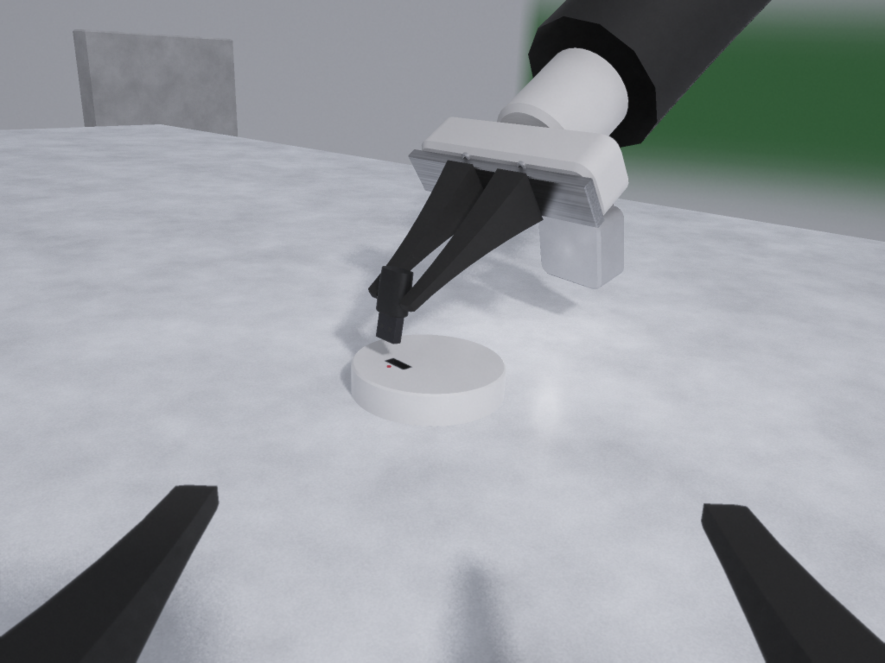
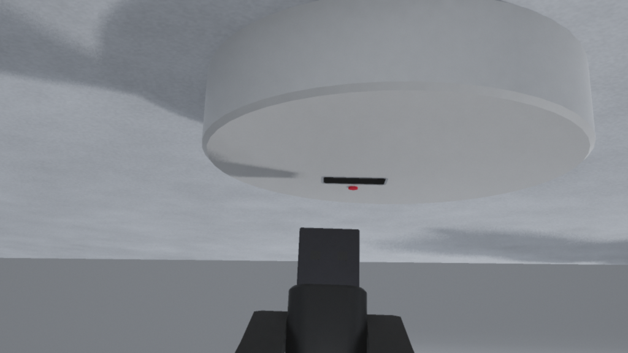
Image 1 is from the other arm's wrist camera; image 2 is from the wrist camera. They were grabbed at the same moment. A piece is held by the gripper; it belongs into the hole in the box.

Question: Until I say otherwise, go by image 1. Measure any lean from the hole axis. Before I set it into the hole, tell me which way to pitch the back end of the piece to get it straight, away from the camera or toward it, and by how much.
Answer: Toward the camera by 6.0°

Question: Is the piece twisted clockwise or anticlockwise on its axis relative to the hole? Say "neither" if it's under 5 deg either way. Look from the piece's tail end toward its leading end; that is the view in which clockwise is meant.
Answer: neither

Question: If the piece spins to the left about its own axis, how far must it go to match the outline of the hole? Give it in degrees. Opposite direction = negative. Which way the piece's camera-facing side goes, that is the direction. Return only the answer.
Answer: 0.0

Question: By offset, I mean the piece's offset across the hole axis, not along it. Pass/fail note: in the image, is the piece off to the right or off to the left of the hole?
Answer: Off to the left

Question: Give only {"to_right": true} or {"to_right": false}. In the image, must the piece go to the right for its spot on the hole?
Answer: {"to_right": true}

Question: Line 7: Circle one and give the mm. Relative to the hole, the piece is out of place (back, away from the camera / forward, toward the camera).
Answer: Back, away from the camera, 2.2 mm

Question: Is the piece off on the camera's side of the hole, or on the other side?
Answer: the other side

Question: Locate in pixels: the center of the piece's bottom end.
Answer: [388, 340]

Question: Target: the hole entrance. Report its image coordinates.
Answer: [398, 363]

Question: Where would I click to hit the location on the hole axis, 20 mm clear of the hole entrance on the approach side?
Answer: [399, 320]

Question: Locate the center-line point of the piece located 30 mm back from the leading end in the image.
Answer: [397, 272]

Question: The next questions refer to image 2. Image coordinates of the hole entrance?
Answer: [354, 180]

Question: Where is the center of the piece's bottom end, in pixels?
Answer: [329, 231]

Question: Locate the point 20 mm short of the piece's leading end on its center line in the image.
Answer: [326, 332]

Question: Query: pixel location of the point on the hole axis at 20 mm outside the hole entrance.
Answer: [352, 280]

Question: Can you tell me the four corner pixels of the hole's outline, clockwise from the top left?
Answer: [323, 176], [386, 178], [383, 184], [323, 183]

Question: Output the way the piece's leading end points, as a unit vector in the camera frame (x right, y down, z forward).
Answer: [0.04, -0.91, 0.41]

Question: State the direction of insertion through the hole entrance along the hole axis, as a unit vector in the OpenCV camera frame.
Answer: [0.03, -0.96, 0.26]

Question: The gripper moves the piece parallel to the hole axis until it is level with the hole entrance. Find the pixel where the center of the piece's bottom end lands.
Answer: [330, 182]

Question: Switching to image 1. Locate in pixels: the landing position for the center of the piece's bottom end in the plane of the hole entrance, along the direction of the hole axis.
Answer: [387, 361]

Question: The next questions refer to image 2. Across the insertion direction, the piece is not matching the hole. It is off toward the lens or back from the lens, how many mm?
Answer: Back from the lens, 2.0 mm.

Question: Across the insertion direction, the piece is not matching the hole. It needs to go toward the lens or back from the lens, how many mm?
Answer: Toward the lens, 2.0 mm.
